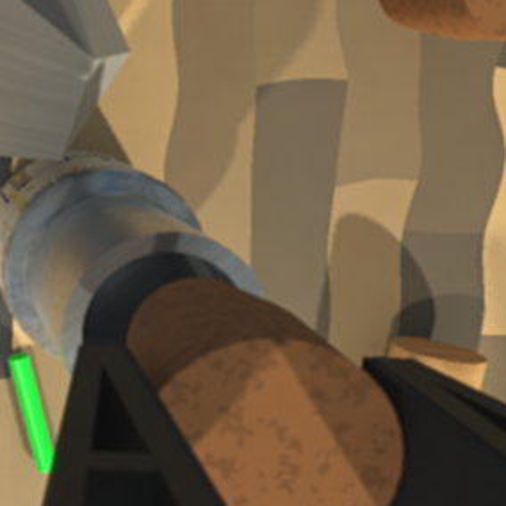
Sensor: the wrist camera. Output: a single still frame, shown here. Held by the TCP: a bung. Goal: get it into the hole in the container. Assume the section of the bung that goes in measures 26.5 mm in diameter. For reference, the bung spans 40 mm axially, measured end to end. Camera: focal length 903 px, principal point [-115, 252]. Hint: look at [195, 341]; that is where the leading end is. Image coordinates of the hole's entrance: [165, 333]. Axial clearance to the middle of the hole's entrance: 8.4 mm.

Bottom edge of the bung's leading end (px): [190, 403]
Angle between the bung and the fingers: 7°
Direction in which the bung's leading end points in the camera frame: [0.13, -0.23, 0.96]
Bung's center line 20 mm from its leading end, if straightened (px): [242, 386]
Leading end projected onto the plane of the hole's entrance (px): [179, 325]
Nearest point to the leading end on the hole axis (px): [180, 349]
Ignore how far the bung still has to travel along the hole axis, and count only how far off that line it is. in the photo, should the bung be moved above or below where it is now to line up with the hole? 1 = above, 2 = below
2
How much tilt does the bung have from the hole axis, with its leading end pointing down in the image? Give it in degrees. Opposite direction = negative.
-2
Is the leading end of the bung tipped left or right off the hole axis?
Right
